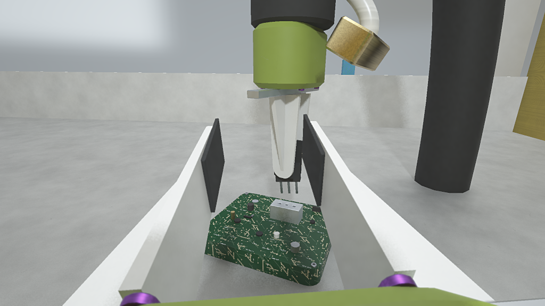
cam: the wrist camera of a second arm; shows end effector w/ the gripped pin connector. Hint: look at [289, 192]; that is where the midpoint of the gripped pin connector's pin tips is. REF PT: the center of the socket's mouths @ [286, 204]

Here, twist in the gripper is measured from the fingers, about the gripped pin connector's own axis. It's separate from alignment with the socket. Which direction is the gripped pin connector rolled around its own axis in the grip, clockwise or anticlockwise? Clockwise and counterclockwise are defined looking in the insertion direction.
anticlockwise
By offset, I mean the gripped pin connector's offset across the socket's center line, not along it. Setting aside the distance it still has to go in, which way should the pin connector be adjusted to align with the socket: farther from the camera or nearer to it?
Nearer
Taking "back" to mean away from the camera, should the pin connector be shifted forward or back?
forward
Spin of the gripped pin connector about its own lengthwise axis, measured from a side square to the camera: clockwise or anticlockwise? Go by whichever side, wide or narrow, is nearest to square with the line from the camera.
clockwise
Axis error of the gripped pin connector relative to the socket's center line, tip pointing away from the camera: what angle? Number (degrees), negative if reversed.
1.9
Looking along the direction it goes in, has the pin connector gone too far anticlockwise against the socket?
Yes
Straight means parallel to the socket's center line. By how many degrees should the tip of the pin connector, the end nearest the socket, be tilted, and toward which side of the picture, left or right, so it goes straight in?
5.7° to the left
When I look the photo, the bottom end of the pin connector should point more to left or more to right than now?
left
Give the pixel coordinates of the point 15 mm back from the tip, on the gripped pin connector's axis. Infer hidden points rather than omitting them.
[288, 180]
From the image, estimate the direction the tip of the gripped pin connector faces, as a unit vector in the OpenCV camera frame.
[0.09, 0.94, 0.32]
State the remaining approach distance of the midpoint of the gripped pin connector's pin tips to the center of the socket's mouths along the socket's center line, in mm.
11.2 mm
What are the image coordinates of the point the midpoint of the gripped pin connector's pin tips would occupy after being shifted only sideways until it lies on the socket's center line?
[286, 194]
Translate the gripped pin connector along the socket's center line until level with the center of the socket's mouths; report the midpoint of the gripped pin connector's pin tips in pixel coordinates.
[289, 202]
